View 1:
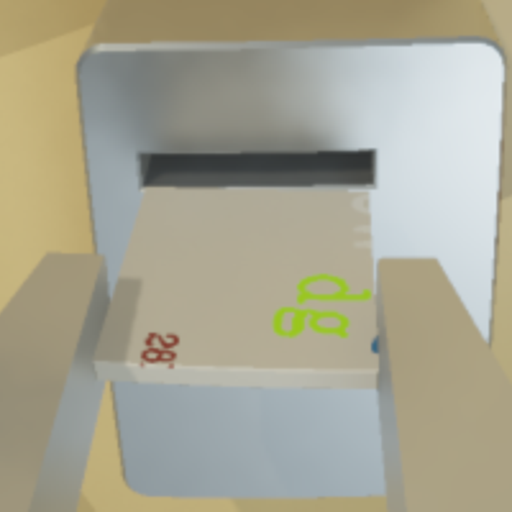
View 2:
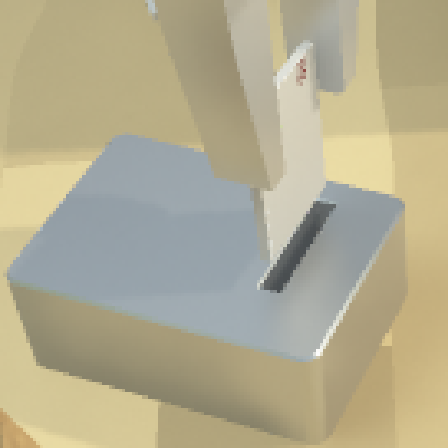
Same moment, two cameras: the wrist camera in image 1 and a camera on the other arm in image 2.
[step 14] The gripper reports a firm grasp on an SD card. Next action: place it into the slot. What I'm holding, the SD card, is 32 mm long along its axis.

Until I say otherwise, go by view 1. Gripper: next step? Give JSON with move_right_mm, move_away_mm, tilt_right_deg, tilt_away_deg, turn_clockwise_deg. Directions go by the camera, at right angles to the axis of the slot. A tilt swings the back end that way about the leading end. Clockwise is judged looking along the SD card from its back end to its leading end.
{"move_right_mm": -0.2, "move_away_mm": -0.2, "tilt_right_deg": 1, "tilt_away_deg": 0, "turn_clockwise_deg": -1}
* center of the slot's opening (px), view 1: [257, 171]
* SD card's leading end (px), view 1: [257, 197]
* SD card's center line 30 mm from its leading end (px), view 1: [236, 364]
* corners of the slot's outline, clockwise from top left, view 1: [139, 155], [374, 151], [374, 186], [142, 189]
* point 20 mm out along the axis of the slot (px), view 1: [250, 266]
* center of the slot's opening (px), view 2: [298, 243]
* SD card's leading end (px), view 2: [294, 222]
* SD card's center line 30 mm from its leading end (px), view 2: [279, 88]
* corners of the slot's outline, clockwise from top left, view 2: [315, 198], [335, 203], [280, 291], [259, 286]
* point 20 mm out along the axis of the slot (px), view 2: [288, 161]
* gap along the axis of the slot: 0.0057 m
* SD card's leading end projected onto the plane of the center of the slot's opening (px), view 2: [297, 244]
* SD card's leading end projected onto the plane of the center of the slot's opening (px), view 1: [258, 173]
